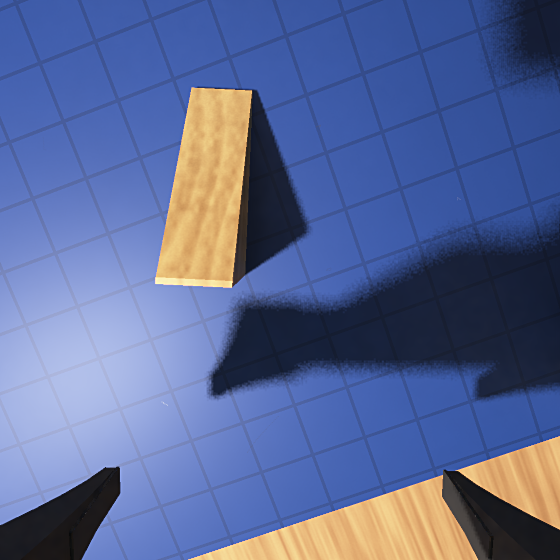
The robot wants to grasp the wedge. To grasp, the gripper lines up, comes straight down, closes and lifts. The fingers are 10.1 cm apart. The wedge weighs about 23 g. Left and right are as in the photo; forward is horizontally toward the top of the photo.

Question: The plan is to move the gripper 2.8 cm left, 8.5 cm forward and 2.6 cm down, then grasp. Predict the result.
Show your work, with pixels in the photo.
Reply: Open fingertips: (62, 211) and (345, 213)
Their height above the table: 1.8 cm
Way in: clear.
The fingers overlap it by 1.5 cm from their tips.
Width at the pads: 2.3 cm
Once gripped, the pads press on it head-on.
Weight: about 23 g
Center of mass: (212, 208), 0.2 cm horizontally from the middle of where it's gripped
The pads can hold that.
Answer: It's held firmly, and lifts cleanly.
